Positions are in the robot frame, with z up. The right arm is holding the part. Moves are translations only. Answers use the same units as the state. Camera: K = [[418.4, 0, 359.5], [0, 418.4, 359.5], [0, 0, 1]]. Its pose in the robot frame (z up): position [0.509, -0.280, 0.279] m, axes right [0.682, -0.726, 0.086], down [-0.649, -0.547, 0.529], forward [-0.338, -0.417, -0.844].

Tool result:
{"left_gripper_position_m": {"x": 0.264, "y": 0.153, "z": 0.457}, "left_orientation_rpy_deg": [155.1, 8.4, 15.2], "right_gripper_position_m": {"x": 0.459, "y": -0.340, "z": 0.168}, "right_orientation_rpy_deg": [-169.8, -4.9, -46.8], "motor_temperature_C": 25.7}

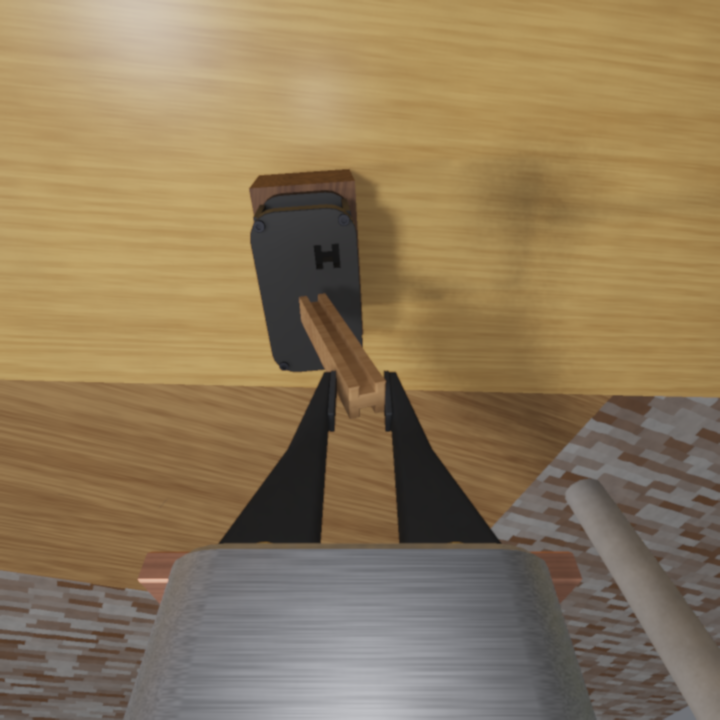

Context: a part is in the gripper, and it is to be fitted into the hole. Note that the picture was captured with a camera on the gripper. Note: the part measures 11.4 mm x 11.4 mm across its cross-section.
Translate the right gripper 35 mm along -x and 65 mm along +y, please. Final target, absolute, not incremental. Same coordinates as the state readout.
{"x": 0.424, "y": -0.275, "z": 0.168}
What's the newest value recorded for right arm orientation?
[-169.8, -4.9, -46.8]
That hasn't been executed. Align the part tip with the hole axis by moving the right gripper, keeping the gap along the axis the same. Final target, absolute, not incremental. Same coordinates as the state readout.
{"x": 0.475, "y": -0.335, "z": 0.168}
